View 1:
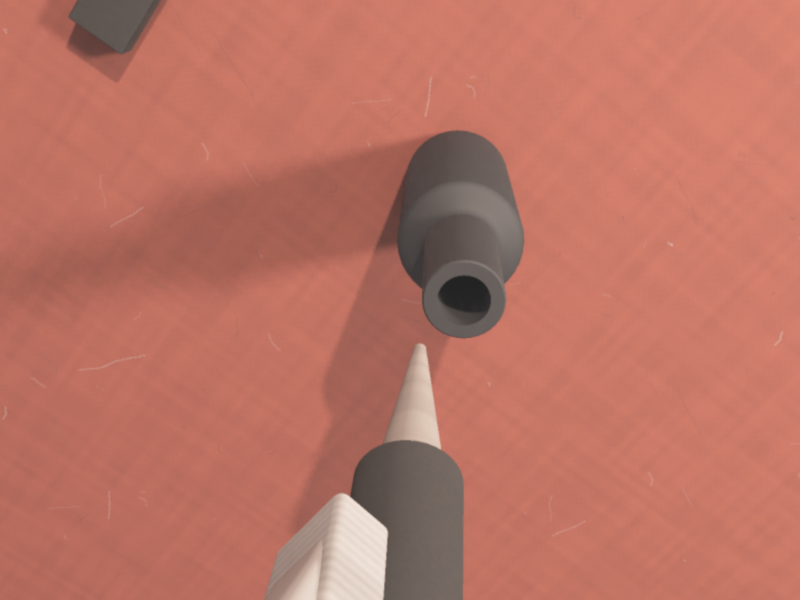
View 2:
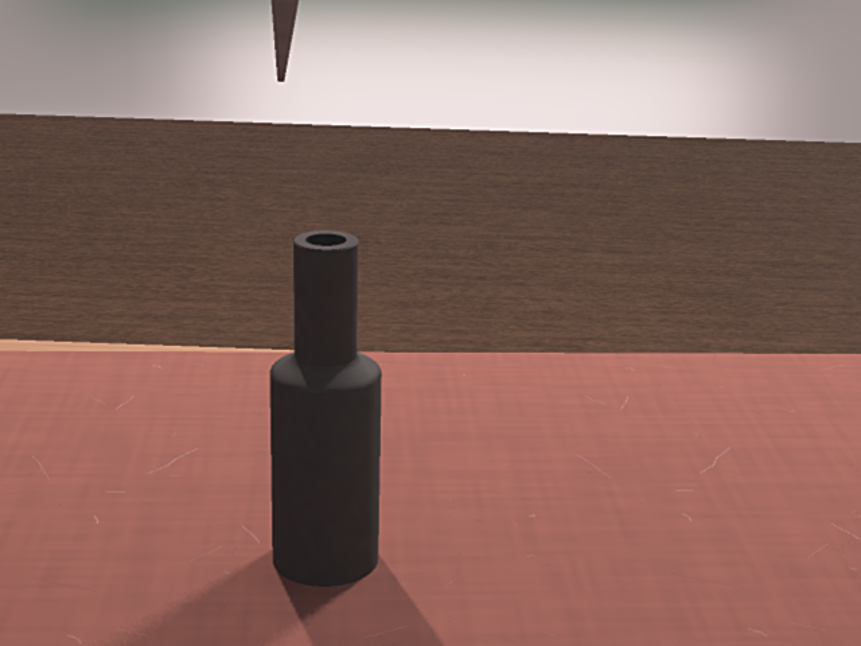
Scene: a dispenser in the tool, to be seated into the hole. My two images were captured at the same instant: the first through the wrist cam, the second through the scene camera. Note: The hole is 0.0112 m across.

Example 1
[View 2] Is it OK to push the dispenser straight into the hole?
No. Tilt the dispenser's tail end 3.5 degrees left and 7.0 degrees away from the camera, pivoting on its tip. Move the dispenser 11.6 mm right and 1.8 mm towards the camera. Then guide it straight in.
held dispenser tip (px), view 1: [419, 348]
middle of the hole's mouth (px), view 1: [464, 300]
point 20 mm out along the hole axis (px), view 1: [466, 340]
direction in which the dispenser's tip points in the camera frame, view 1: [0.06, -0.49, 0.87]
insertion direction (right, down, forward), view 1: [0.04, -0.37, 0.93]
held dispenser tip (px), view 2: [280, 81]
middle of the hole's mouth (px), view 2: [325, 239]
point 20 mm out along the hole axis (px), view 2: [326, 166]
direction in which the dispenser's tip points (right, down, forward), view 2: [-0.10, 0.88, 0.47]
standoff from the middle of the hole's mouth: 42.2 mm
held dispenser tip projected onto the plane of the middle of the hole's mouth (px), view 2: [282, 237]
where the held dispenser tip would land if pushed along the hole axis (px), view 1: [424, 261]
